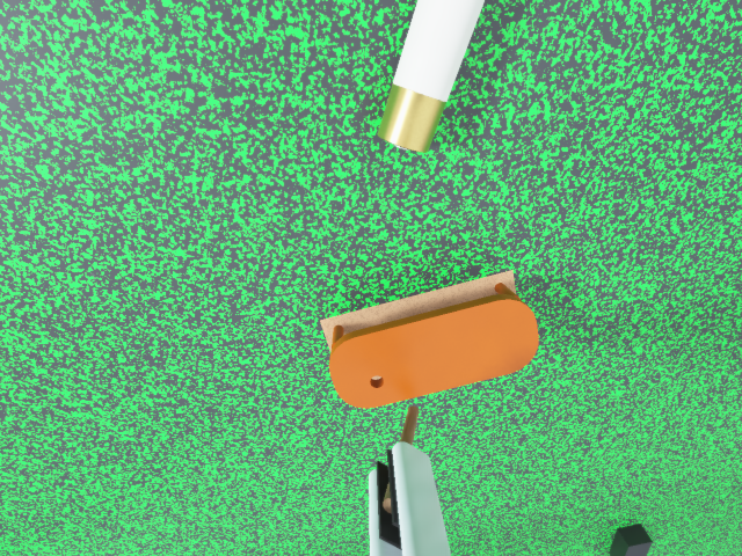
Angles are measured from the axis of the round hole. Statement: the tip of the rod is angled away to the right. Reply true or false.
true

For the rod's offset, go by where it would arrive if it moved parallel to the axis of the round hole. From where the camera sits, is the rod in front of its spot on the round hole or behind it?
behind

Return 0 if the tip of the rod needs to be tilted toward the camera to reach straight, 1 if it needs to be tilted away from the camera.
0

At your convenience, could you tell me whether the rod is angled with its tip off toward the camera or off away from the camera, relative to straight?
Away

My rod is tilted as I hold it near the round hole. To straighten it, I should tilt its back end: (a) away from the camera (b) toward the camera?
a

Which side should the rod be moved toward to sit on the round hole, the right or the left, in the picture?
left

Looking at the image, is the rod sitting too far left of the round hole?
No

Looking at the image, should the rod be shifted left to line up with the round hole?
Yes
